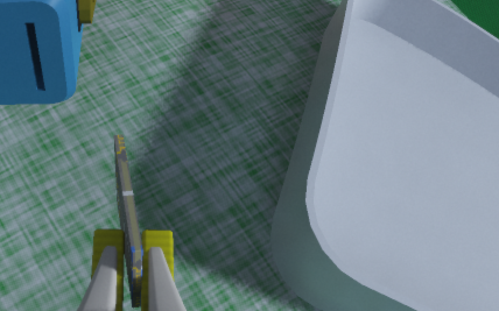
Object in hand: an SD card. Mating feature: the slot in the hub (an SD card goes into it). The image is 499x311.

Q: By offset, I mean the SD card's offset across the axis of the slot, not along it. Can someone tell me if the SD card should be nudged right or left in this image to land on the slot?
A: It should be nudged left.

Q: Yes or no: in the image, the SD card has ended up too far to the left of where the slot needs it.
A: No

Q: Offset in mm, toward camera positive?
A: -12 mm

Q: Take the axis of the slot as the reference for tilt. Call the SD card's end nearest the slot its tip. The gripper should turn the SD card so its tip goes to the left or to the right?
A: So the tip goes to the right.

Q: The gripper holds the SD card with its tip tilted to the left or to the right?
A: The tip is tilted to the left.

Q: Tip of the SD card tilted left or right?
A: Left

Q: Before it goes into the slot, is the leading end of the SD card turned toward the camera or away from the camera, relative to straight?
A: away

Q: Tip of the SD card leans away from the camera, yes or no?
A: Yes
